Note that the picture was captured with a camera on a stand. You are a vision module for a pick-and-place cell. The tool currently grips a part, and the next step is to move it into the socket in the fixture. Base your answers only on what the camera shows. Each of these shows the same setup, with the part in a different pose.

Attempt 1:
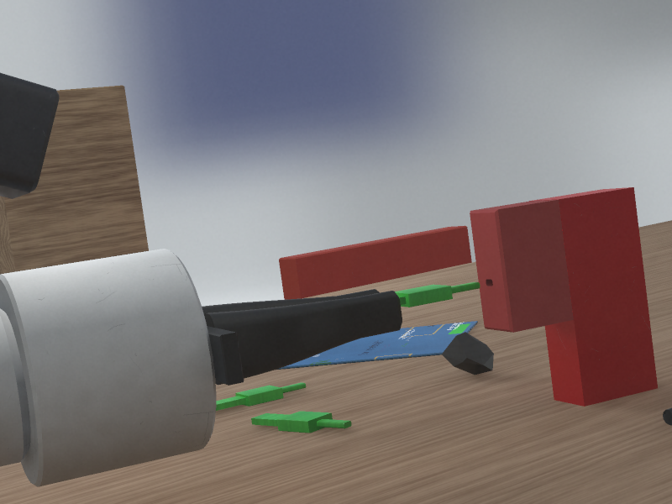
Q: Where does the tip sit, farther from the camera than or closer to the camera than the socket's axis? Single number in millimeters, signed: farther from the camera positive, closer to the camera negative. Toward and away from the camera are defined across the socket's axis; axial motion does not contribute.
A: 0
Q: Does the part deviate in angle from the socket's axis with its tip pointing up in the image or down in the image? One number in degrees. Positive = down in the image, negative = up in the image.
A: 0
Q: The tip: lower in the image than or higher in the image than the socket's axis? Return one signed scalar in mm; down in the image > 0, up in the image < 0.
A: 0
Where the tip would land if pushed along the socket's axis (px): (489, 282)

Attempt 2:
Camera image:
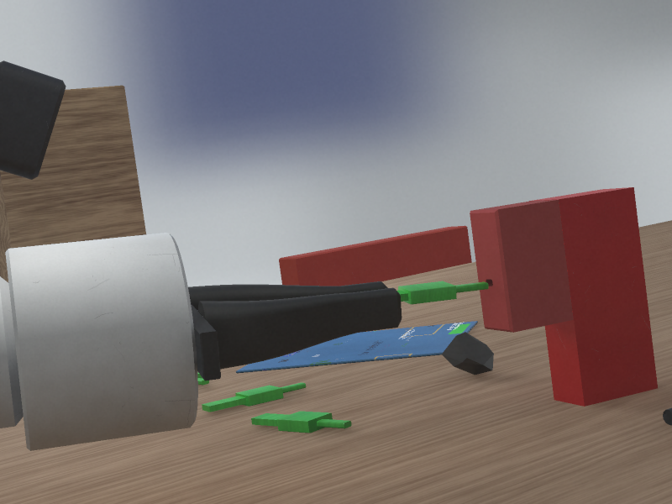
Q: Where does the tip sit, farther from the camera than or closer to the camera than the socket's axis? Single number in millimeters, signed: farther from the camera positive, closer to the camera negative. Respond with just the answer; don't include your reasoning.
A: -1
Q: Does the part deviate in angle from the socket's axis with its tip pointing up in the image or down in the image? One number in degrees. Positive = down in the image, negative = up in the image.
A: 4
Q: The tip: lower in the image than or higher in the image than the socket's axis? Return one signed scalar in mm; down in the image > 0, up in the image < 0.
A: 1
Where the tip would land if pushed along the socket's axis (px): (490, 284)

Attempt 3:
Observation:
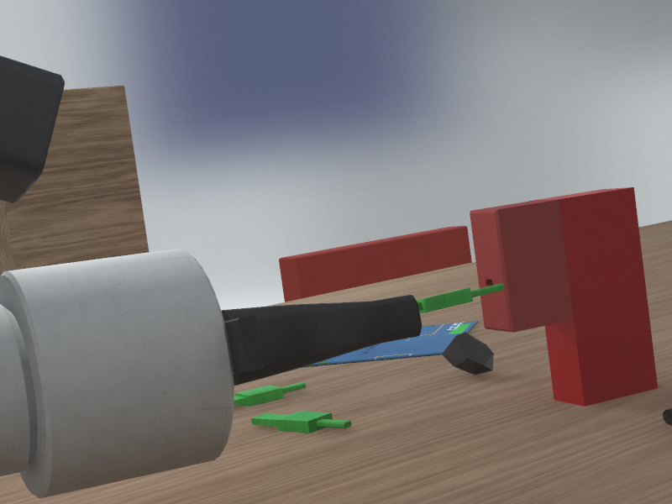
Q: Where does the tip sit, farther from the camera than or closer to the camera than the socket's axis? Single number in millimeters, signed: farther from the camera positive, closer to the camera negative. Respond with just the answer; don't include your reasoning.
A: -23
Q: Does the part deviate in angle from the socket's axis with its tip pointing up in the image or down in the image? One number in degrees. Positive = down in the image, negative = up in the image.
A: -2
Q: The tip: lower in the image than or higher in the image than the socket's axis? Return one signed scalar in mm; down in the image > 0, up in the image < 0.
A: 2
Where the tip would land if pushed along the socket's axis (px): (521, 283)

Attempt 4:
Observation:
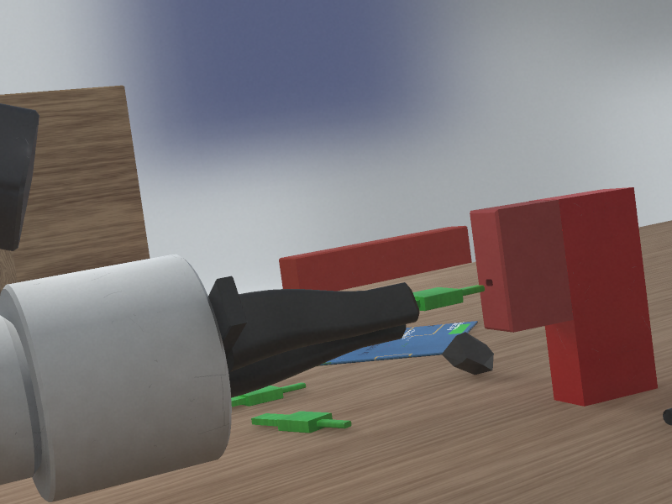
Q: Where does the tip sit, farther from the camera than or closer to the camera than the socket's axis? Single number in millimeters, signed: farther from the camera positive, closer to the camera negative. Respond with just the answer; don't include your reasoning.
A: -3
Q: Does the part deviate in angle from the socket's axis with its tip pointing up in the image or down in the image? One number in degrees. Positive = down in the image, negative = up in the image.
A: -1
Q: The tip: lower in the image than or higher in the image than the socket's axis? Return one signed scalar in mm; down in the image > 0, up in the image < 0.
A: 1
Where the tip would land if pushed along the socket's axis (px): (493, 285)
